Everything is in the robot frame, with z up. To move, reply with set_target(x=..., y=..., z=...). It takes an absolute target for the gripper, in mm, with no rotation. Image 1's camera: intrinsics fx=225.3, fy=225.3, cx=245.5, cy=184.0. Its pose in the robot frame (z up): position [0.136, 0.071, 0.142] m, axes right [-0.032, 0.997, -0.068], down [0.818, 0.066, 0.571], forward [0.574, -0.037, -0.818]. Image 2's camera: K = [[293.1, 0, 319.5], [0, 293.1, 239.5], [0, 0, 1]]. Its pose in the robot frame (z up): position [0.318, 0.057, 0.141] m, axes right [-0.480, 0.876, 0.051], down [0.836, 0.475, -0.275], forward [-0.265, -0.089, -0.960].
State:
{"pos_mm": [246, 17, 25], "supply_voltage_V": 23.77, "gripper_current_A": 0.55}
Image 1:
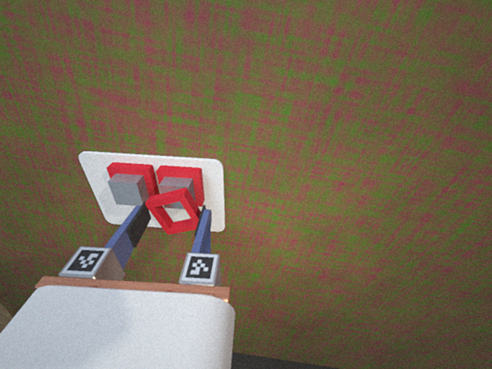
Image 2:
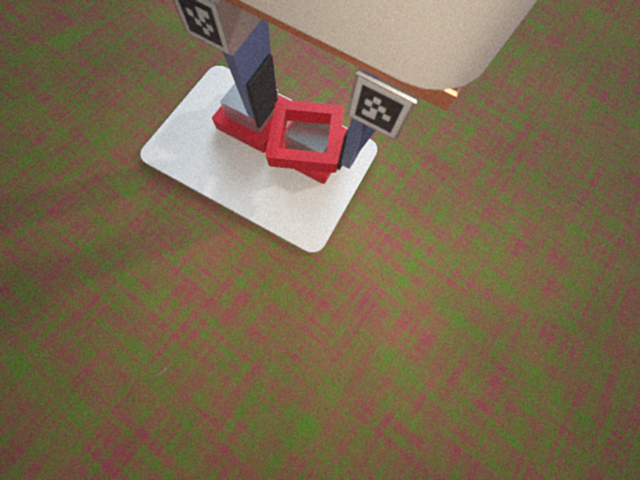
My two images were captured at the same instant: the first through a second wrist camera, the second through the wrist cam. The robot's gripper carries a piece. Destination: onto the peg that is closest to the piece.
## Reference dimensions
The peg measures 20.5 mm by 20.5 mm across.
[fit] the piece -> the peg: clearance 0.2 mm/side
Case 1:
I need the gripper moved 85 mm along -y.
set_target(x=246, y=-68, z=25)

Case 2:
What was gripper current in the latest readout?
0.55 A
